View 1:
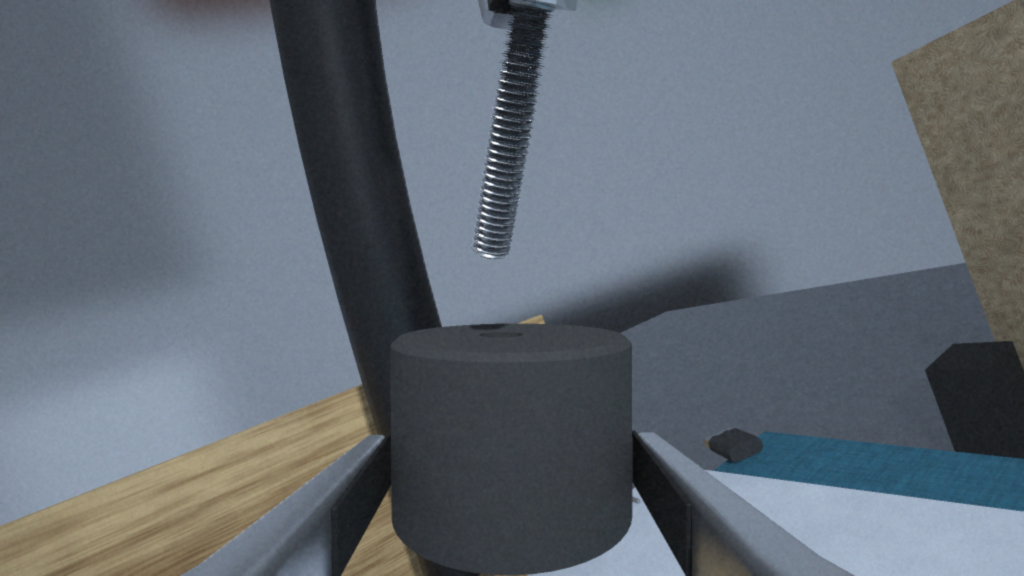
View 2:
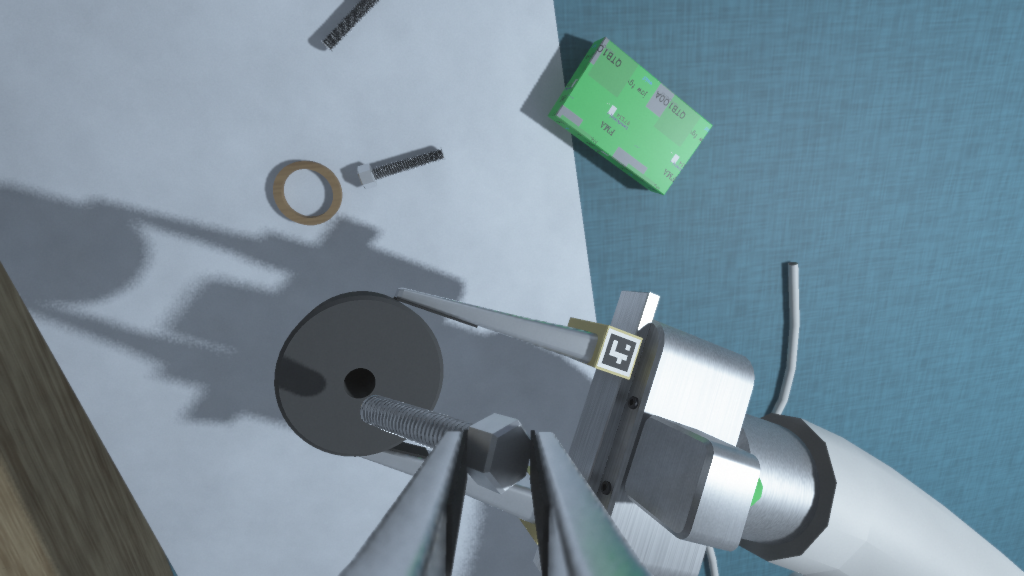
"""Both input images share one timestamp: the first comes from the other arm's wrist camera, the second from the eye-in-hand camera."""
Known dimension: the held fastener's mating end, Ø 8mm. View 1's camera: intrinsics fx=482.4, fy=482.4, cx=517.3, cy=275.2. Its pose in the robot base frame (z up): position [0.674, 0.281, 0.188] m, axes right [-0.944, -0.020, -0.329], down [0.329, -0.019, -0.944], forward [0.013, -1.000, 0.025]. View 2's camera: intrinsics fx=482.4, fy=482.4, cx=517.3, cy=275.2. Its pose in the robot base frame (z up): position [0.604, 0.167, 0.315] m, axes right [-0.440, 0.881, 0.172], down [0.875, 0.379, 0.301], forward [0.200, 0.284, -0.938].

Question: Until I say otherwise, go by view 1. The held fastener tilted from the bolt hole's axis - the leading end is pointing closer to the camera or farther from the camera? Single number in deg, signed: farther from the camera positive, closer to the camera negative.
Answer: 27
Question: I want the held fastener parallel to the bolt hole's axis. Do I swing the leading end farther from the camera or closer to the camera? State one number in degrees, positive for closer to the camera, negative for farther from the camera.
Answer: 27
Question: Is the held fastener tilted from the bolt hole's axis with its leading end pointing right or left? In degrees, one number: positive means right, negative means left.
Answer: -9
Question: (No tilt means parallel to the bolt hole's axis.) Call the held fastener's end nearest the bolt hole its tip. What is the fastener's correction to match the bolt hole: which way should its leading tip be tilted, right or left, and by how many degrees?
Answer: Right, 9 degrees
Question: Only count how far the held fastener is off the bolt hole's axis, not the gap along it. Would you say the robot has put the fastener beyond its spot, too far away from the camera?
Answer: No
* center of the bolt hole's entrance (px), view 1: (501, 334)
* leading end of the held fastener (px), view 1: (490, 251)
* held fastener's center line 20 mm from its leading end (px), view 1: (506, 153)
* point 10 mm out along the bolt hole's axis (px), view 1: (501, 287)
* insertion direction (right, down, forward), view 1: [0.01, 1.00, 0.00]
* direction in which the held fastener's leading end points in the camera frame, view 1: [-0.18, 0.88, 0.44]
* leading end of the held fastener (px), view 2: (372, 409)
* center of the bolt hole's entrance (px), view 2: (359, 383)
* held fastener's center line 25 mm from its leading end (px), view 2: (428, 428)
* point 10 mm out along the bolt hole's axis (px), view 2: (360, 391)
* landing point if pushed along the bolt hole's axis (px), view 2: (370, 393)
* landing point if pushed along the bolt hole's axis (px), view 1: (490, 337)
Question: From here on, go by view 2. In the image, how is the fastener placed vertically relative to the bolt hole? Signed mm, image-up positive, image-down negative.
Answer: -3.4 mm
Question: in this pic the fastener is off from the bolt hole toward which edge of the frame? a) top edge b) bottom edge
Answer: b
